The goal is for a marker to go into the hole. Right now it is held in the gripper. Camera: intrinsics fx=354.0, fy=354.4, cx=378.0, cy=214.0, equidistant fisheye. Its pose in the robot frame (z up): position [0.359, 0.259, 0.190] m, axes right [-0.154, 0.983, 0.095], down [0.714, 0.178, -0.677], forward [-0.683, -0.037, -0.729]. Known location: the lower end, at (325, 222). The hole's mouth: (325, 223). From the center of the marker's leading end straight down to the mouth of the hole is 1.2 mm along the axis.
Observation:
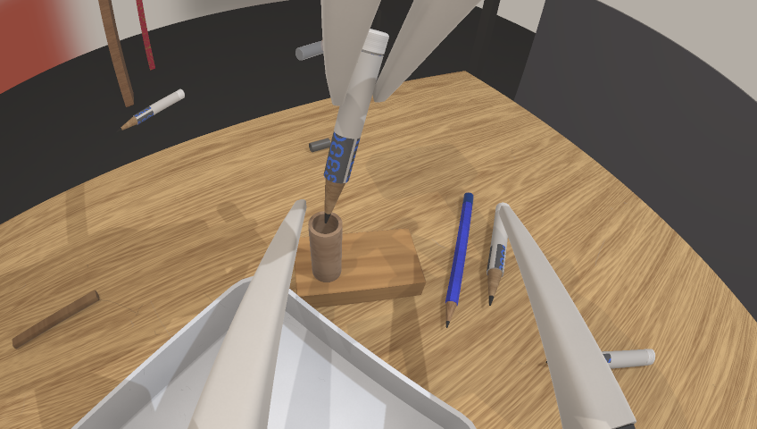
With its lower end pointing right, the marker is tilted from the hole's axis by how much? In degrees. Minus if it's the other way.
-12
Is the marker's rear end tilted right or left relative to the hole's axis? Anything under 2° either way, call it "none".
Right
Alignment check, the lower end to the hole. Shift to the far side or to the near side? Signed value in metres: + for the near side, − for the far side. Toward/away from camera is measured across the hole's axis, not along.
-0.0005
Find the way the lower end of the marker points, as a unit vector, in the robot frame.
[0.28, -0.14, -0.95]
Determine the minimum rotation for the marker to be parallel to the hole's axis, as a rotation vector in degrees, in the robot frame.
[8, 16, 0]
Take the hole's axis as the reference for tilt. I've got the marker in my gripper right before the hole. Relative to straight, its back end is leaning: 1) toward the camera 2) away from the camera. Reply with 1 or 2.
2
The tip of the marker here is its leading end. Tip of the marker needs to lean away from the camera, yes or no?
Yes
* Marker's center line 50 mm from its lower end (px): (348, 127)
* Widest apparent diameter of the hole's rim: 27 px
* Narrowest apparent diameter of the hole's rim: 20 px
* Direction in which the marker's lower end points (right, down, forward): [-0.27, 0.82, 0.51]
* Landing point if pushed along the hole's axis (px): (325, 224)
